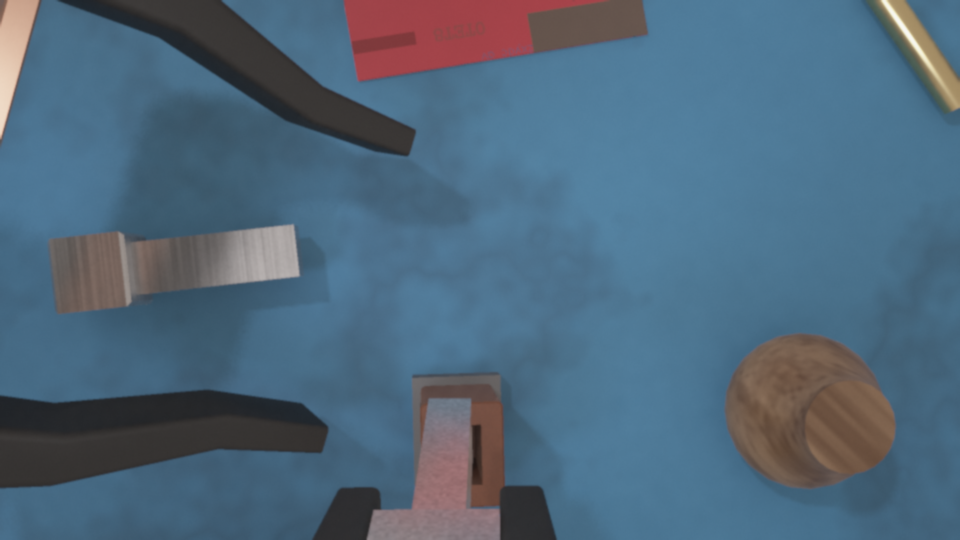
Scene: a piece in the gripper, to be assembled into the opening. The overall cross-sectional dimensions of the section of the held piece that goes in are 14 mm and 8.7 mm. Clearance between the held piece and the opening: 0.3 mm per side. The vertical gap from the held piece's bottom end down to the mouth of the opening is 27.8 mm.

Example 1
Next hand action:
Tilt the piece's tail end 4 degrees to the right and 18 degrees toward the top of the picture, pivoting on its tip. Move the piece 3.7 mm to the right and 11.4 mm toward the bottom of the picture. Then guide it straight in.

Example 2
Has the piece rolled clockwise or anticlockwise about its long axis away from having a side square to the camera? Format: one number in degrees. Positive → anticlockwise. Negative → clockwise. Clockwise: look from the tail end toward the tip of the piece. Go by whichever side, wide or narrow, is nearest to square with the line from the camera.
6

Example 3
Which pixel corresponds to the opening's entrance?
(462,455)

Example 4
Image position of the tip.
(450,428)

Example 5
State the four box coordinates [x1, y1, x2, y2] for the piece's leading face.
[428, 398, 472, 458]

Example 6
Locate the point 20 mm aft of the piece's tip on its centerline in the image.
(446,480)

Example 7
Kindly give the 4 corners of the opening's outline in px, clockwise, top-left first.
(442,425), (481,424), (482,484), (444,486)

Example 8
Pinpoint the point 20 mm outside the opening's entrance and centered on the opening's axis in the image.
(466,474)

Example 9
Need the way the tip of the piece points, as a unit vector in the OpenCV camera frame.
[0.01, -0.30, 0.95]

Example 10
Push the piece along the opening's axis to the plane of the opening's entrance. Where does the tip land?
(447,408)

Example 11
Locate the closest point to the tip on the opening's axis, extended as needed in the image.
(468,483)
